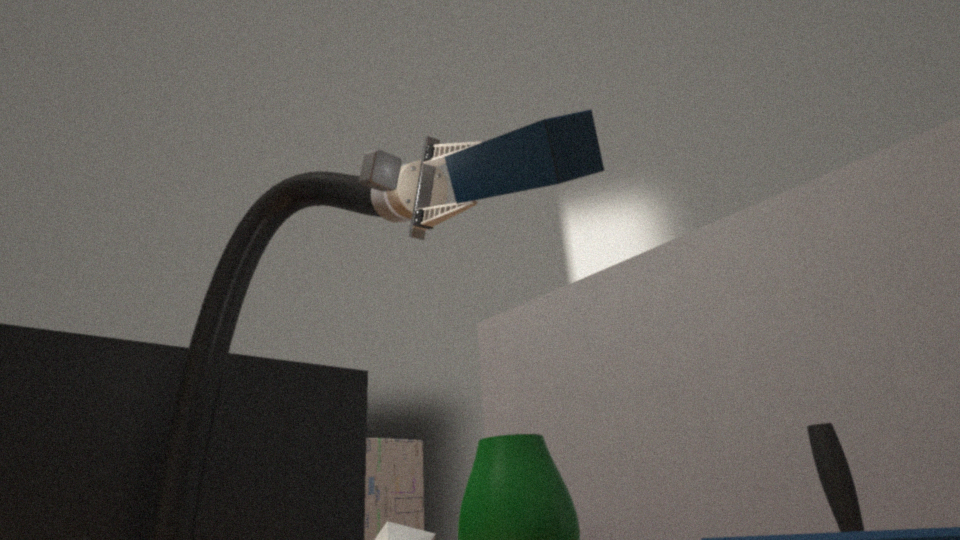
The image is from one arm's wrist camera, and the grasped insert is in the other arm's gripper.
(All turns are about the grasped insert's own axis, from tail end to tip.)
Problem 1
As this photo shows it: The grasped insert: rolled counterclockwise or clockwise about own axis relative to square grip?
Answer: counterclockwise
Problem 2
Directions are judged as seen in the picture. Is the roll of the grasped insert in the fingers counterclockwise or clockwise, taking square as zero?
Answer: counterclockwise
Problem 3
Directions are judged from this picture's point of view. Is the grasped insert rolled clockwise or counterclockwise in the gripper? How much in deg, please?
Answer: 27° counterclockwise
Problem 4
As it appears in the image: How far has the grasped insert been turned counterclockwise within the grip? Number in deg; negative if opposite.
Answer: +27
